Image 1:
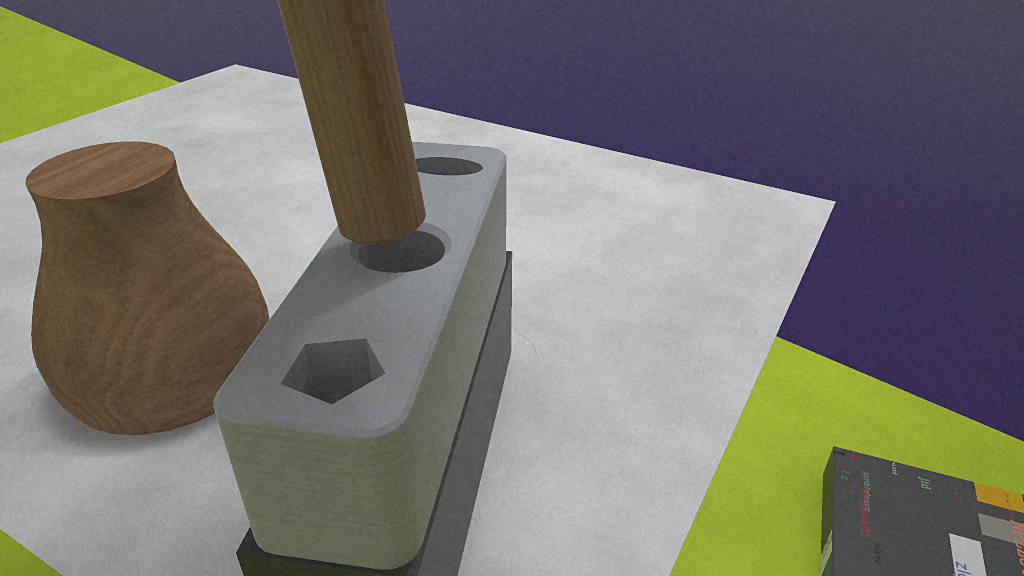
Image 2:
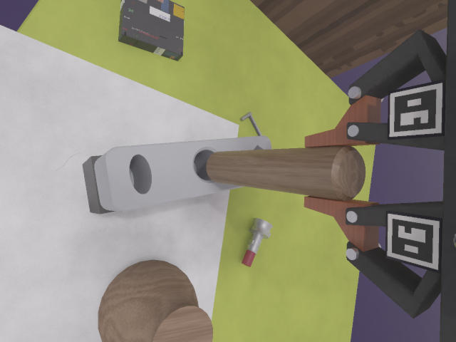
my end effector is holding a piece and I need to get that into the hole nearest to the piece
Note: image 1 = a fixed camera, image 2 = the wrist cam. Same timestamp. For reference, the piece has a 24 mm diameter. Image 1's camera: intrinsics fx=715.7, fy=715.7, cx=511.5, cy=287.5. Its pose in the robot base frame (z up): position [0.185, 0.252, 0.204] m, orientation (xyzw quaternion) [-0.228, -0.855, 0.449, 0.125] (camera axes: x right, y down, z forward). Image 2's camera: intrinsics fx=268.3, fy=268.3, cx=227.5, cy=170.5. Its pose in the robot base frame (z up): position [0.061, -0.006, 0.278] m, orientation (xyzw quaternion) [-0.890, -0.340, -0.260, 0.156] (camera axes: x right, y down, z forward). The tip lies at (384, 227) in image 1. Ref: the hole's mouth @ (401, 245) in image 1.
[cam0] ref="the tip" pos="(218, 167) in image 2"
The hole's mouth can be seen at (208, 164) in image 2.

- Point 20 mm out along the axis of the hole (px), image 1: (395, 181)
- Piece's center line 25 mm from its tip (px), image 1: (364, 140)
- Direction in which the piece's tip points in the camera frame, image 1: [0.12, 0.85, 0.51]
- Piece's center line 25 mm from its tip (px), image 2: (237, 167)
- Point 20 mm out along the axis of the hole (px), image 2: (223, 161)
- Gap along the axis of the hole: 7.4 mm
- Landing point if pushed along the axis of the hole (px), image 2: (213, 168)
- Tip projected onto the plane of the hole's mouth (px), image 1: (386, 250)
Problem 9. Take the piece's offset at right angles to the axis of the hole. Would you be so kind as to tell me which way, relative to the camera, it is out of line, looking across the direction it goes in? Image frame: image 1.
Toward the camera
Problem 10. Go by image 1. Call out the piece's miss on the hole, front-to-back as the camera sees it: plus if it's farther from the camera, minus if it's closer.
-2.4 mm
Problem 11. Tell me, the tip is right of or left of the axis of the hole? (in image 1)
Left
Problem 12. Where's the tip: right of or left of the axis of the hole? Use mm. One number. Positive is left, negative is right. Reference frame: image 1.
4.1
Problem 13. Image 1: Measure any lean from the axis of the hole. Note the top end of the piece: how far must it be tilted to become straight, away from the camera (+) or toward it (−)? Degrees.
-5°
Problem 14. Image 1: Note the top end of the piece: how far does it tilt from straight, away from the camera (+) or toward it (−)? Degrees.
5°
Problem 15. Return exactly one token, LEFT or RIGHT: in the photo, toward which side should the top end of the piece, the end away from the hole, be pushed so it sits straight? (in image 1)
RIGHT
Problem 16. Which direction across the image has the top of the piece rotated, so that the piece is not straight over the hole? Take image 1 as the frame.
Left
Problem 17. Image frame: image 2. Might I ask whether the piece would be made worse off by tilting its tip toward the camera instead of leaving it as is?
No
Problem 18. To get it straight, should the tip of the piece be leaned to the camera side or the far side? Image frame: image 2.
Lean it 3° to the camera side.
